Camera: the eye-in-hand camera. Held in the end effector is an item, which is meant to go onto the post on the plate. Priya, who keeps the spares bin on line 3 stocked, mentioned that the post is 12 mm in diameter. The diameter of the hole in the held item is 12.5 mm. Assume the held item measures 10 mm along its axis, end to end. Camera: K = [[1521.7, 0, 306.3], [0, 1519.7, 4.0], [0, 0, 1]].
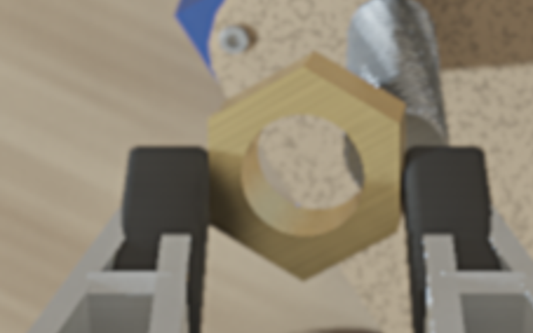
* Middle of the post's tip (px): (397, 157)
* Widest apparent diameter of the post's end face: 105 px
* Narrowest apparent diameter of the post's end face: 95 px
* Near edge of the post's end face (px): (398, 108)
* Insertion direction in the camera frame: [0.04, -0.33, 0.94]
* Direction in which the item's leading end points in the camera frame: [0.13, -0.13, 0.98]
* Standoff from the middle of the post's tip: 4.2 mm
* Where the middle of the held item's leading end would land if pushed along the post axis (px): (316, 136)
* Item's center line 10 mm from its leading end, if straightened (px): (312, 193)
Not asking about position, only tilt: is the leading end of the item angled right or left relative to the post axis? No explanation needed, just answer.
Right
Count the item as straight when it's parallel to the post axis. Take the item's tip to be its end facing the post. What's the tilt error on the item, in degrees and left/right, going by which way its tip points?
6° right
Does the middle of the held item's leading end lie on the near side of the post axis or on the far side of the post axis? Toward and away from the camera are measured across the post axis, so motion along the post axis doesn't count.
Near side
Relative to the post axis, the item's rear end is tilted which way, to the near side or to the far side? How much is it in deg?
11° to the near side
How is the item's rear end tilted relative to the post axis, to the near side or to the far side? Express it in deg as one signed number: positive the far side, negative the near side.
-11
